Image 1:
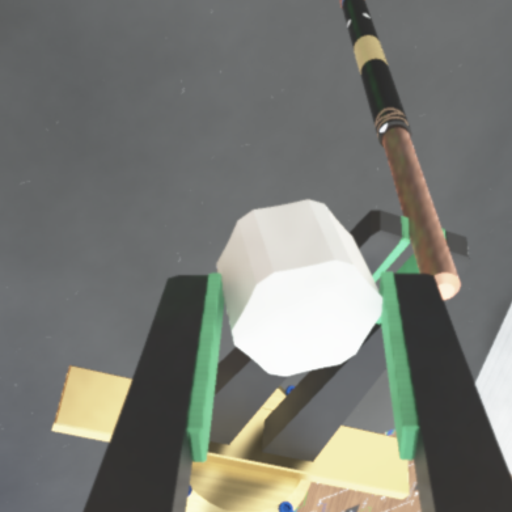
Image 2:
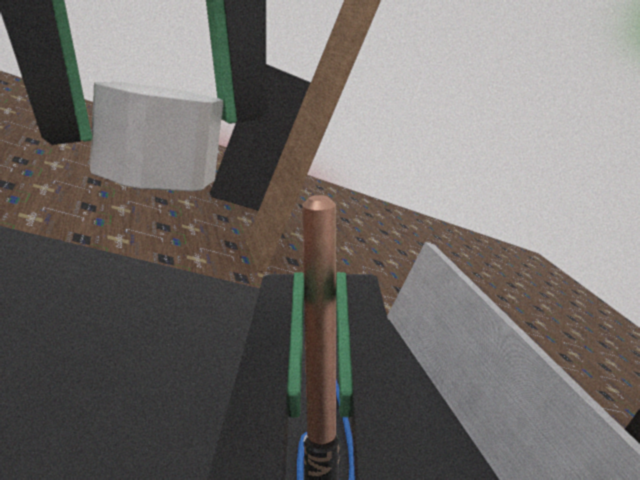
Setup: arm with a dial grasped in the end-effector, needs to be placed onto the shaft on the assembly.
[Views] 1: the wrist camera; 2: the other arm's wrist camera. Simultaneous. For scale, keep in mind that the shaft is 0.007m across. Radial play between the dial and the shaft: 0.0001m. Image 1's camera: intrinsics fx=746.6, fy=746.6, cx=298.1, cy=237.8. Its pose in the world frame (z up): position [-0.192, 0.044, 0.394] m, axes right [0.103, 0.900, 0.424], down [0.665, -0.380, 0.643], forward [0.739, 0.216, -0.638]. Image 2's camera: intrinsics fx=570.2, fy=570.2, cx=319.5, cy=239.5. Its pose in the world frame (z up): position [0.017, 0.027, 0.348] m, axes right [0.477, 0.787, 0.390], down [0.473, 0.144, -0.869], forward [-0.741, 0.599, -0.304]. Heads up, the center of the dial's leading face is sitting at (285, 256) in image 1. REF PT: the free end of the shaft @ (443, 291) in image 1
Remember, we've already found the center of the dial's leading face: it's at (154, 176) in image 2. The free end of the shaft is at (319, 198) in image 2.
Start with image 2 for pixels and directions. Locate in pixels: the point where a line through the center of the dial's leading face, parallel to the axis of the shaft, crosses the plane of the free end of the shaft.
(156, 198)
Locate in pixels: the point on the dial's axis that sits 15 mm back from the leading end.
(160, 102)
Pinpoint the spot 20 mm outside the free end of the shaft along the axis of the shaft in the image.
(318, 98)
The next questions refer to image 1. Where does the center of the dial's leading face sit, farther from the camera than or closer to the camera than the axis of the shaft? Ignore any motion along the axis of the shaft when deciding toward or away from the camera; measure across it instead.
Closer
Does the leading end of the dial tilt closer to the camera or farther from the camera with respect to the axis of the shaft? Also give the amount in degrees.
Closer, 2°
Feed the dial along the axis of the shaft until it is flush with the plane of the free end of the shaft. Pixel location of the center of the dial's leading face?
(284, 240)
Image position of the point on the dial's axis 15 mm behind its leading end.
(306, 312)
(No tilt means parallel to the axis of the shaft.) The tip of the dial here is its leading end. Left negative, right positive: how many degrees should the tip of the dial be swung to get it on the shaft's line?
10°
